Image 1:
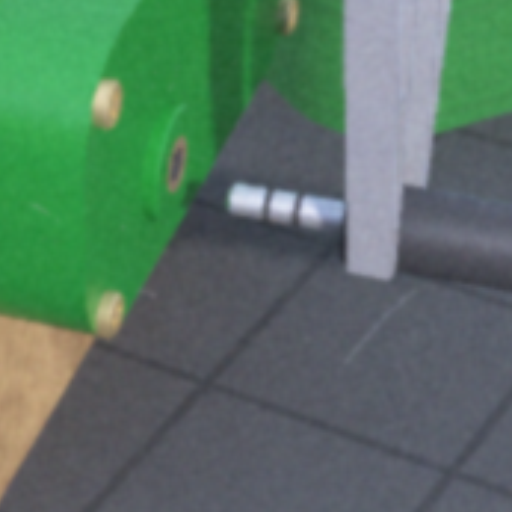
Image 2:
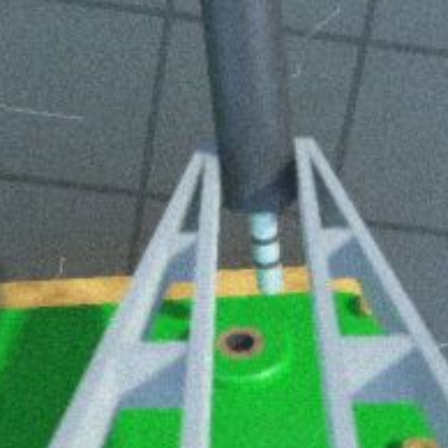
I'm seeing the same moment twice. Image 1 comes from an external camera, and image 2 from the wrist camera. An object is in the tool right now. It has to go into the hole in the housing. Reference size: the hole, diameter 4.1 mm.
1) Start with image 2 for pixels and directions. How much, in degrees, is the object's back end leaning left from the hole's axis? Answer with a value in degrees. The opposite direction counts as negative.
3

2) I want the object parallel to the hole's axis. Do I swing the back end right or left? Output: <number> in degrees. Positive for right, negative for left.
3

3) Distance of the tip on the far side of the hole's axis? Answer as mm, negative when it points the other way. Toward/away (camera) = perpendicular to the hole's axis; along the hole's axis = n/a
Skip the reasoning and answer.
0.2

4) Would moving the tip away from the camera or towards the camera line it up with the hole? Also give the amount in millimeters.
towards, 0.2 mm

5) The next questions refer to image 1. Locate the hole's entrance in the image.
[176, 164]

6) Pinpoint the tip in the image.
[229, 198]

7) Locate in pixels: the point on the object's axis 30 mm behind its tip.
[487, 243]

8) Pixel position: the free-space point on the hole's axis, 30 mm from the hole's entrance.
[427, 212]

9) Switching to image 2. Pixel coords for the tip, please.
[270, 290]

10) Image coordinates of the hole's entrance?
[239, 342]

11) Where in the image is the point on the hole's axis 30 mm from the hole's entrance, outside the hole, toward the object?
[230, 140]

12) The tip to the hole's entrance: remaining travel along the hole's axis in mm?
7.8 mm

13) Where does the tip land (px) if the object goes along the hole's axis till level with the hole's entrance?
[272, 340]

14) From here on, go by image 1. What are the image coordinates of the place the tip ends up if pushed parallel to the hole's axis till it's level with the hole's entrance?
[164, 185]
